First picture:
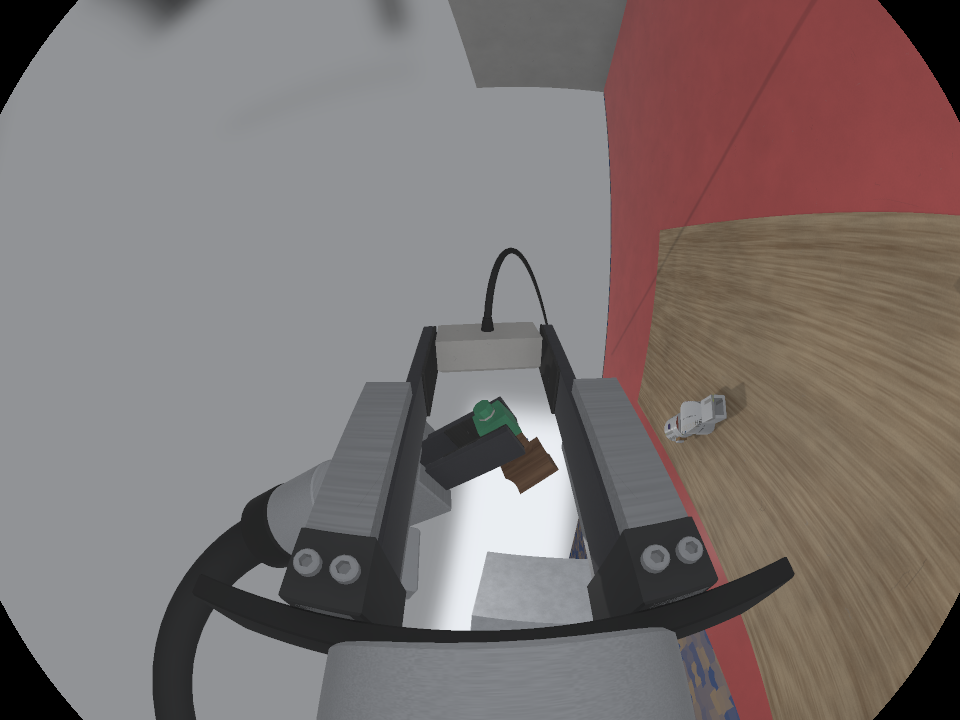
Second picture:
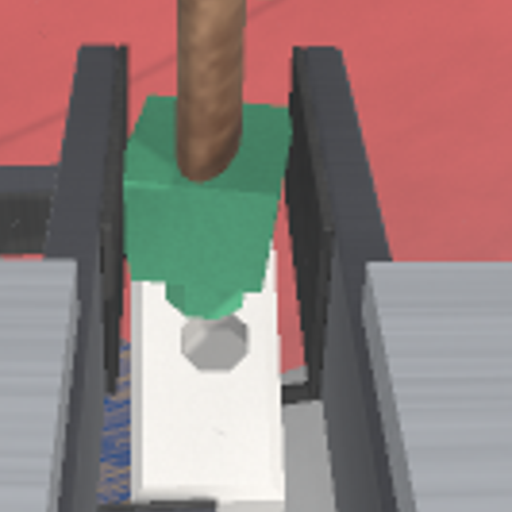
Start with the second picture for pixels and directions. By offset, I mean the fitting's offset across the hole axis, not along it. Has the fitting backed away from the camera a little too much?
No
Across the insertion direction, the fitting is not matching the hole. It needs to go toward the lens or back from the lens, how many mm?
Back from the lens, 4 mm.
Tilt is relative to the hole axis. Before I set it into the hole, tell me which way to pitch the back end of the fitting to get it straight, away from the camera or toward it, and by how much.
Toward the camera by 30.6°
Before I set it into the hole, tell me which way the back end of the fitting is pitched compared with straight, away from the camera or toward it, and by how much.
Away from the camera by 30.6°
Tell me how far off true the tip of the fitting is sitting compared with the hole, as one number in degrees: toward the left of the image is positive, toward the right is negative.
4.5°
